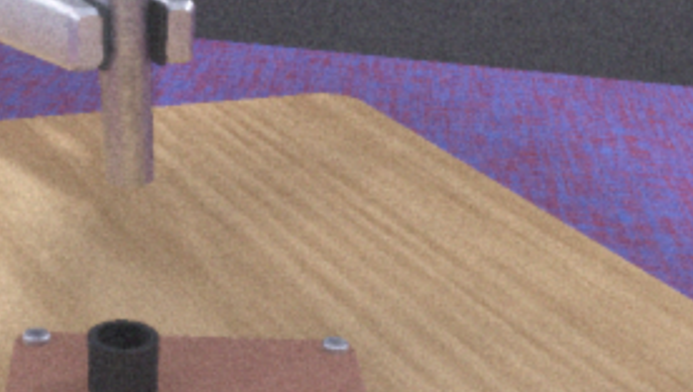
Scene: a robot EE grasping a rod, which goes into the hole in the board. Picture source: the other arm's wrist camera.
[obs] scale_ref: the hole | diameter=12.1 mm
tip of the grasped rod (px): x=129, y=178
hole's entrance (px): x=123, y=335
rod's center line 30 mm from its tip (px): x=122, y=22
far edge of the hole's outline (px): x=123, y=323
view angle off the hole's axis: 63 degrees
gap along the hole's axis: 36.6 mm
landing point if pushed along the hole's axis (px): x=128, y=340
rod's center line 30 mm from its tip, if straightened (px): x=131, y=21
